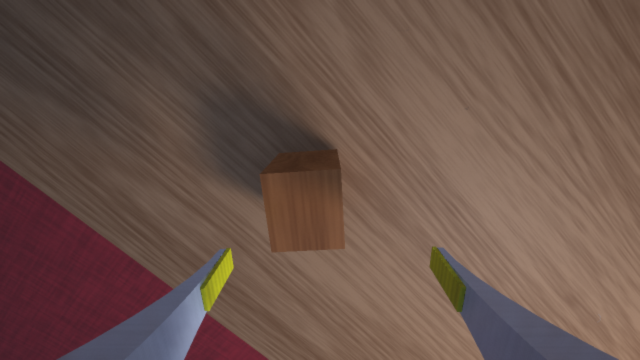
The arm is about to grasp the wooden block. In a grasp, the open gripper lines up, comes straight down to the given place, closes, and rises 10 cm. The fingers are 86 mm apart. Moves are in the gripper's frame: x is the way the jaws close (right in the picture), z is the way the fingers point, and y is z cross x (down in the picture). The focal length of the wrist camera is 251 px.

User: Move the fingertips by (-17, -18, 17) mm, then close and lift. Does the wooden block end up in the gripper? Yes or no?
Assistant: No

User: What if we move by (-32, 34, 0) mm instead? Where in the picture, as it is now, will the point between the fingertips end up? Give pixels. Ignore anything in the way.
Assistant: (264, 319)

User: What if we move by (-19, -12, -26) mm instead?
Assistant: (272, 273)

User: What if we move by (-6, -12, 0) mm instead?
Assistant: (315, 232)

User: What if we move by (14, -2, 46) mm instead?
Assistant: (353, 209)

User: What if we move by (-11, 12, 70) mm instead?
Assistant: (313, 213)

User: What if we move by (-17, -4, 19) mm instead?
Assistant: (296, 228)
